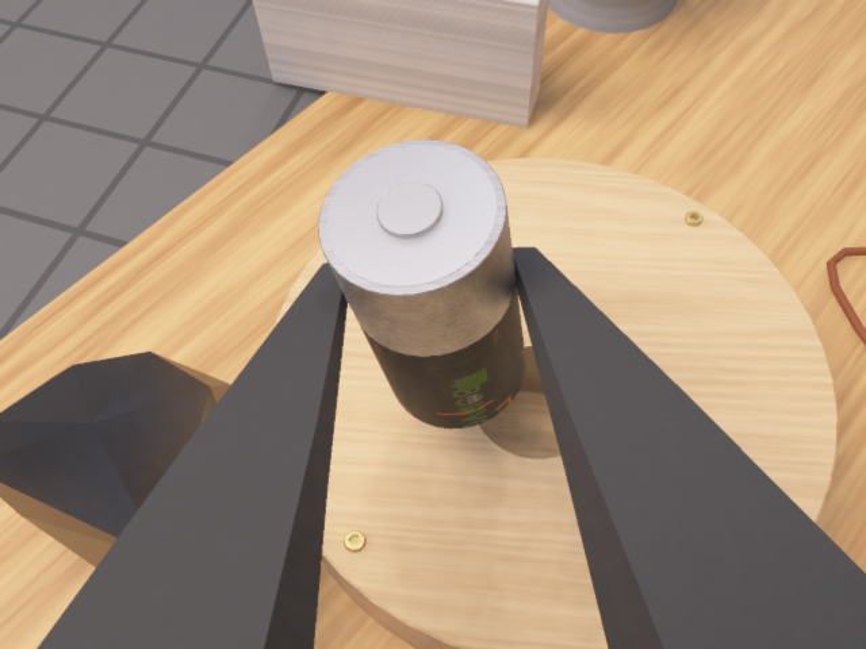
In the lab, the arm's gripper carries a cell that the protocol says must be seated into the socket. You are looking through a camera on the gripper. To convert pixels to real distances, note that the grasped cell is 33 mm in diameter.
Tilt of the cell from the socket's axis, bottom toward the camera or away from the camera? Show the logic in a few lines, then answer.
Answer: Bottom at (456, 364)
50 mm back along its center line: (421, 247)
If it were straight, that would be at (454, 232)
The difference has a component of 16.0 px toward the camera
At about 4.3 px/mm, that's 16.0 / 4.3 = 3.7 mm
Its upper end leans asin(3.7 / 50) = 4° that way, so its bottom points away from the camera
So: away
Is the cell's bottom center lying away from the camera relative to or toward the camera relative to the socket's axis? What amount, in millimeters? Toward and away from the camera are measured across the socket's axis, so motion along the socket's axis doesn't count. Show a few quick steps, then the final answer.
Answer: Bottom at (456, 364), socket at (535, 400)
Gap along the axis ≈ 25.7 mm
Pushed straight in, it lands at (457, 411)
Its miss has a component of 18.3 px toward the camera
Scale that way ≈ 3.36 px/mm
Offset = 18.3 / 3.36 = 5.4 mm
So: toward, 5.4 mm
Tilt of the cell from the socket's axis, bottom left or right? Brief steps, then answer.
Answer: Bottom at (456, 364)
50 mm back along its center line: (421, 247)
If it were straight, that would be at (454, 232)
The difference has a component of 31.5 px left
At about 5.4 px/mm, that's 31.5 / 5.4 = 5.8 mm
Its upper end leans asin(5.8 / 50) = 7° that way, so its bottom points right
So: right
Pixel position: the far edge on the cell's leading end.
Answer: (462, 304)
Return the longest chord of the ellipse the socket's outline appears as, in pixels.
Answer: 127 px
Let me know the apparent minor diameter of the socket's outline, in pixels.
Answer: 111 px
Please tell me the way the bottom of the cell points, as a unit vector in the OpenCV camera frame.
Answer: [0.16, 0.47, 0.87]
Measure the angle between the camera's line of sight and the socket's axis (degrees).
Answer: 27°
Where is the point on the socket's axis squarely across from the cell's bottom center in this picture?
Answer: (543, 352)
